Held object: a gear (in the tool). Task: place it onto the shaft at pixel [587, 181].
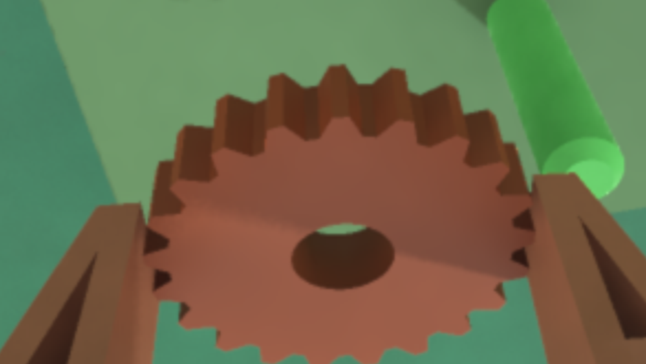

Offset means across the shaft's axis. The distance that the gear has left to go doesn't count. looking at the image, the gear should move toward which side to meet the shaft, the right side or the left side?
the right side
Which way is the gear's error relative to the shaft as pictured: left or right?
Left
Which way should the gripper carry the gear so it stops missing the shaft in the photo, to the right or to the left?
It should carry it to the right.
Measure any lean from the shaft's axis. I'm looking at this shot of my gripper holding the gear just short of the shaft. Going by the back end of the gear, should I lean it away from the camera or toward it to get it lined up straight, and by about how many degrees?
Toward the camera, 8°
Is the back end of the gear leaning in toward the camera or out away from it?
away
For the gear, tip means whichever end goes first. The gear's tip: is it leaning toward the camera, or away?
toward
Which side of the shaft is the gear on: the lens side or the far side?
the lens side
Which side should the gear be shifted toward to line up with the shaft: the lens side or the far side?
the far side
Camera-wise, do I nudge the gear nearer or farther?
farther
